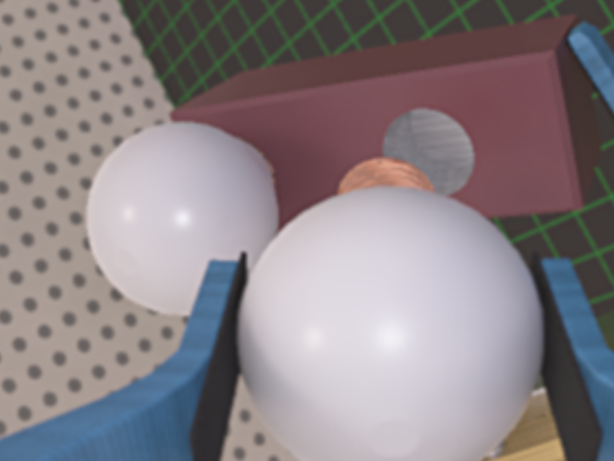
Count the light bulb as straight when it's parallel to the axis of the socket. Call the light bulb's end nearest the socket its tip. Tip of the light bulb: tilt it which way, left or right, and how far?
21° to the right
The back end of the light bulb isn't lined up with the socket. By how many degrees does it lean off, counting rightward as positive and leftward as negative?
+21°
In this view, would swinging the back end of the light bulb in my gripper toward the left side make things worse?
No
